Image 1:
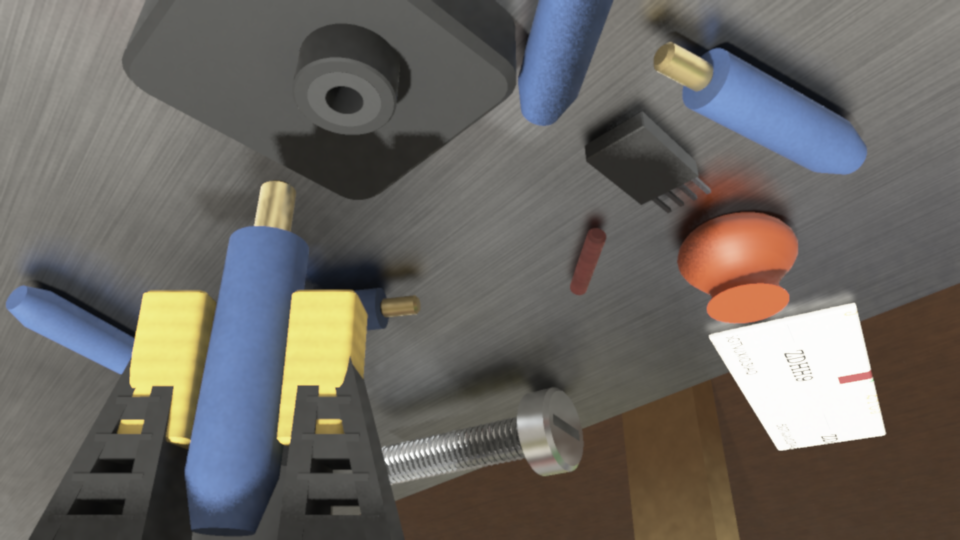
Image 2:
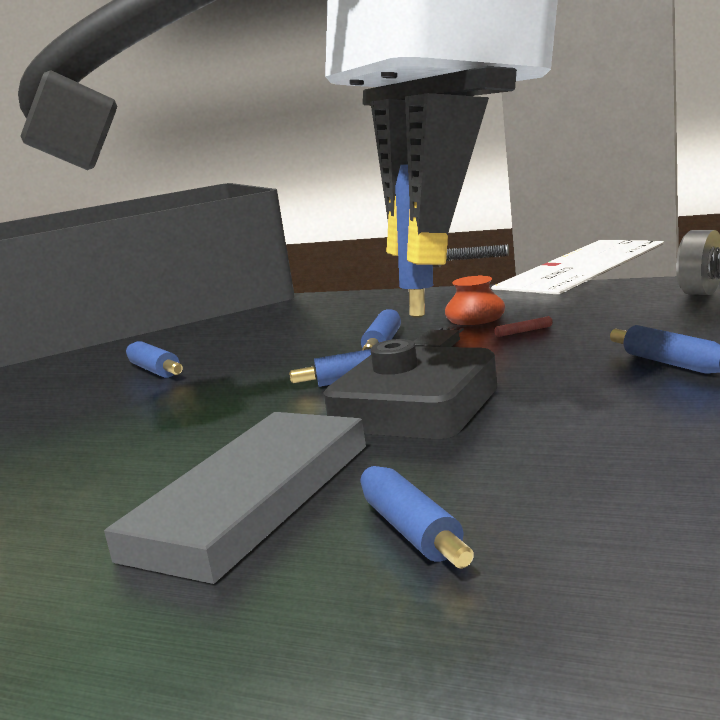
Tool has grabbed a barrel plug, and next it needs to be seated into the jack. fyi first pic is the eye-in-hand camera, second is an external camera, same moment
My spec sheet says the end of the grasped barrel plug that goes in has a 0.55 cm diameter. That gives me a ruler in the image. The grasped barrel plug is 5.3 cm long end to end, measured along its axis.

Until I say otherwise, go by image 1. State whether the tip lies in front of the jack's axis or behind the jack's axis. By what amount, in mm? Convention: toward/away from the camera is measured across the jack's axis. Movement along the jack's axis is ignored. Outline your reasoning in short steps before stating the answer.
Image 1: tip at (279,186), jack at (344,100)
Image 2: tip at (417,316), jack at (392,345)
Let g be the gap along the axis, d the offset away from image 1's camera, and s the offset to the right in image 1
s ≈ -7.5 mm
In image 1 it looks 15.5 mm out along the axis: 0.7 g + 0.71 d + 0.03 s = 15.5
In image 2 it looks 10.1 mm across the axis (right is positive): 1.0 d + 0.02 s = 10.1
Solving: g = 12.1 mm, d = 10.2 mm
So: Behind, 10.2 mm
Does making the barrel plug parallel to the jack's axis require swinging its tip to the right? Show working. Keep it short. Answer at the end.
Tip at (279,186)
50 mm back along its center line: (227,509)
If it were straight, that would be at (213,502)
The difference has a component of 14.2 px to the right
At about 8.34 px/mm, that's 14.2 / 8.34 = 1.7 mm
Its rear end leans asin(1.7 / 50) = 2° that way, so its tip points to the left
So: Yes
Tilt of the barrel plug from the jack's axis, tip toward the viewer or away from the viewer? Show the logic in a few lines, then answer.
If it were straight, the barrel plug would be seen about 52° from end-on
It's seen about 57° from end-on
Its rear end leans 57 - 52 = 5° away from the viewer, so its tip points toward the viewer
So: Toward
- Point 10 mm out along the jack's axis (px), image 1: (337,146)
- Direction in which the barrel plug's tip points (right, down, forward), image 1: [0.00, -0.88, 0.47]
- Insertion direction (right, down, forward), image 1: [0.01, -0.84, 0.54]
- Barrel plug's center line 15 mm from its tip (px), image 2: (415,274)
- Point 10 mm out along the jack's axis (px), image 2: (389,319)
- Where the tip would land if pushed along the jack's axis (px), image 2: (421,348)
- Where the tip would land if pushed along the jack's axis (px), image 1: (290,132)
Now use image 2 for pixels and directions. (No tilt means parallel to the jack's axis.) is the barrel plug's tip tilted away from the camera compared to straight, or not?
no
